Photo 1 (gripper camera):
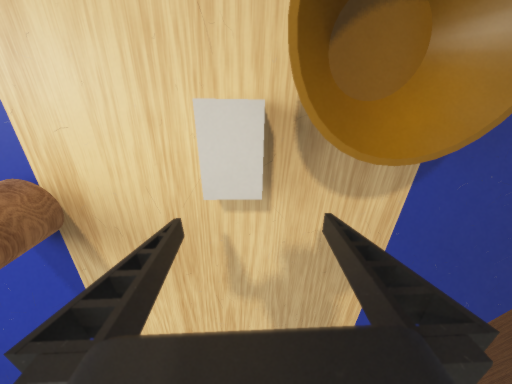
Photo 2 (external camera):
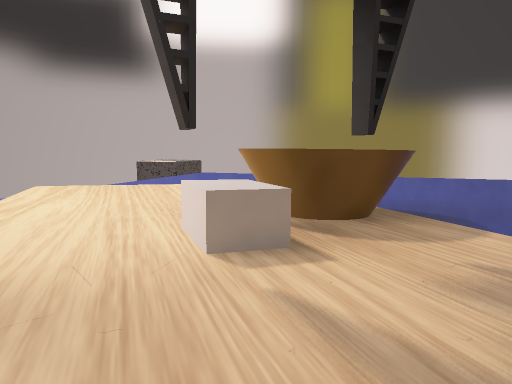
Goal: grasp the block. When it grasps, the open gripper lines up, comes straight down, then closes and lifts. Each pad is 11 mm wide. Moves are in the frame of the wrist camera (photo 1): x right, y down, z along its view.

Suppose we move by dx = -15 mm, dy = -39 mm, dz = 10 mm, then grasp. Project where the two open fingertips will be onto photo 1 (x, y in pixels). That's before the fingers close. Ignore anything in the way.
(163, 155) and (291, 151)

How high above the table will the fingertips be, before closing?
21 mm

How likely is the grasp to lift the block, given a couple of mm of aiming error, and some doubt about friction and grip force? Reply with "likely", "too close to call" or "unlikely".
likely

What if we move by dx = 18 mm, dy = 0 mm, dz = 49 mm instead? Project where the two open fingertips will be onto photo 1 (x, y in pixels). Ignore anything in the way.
(230, 215) and (324, 212)
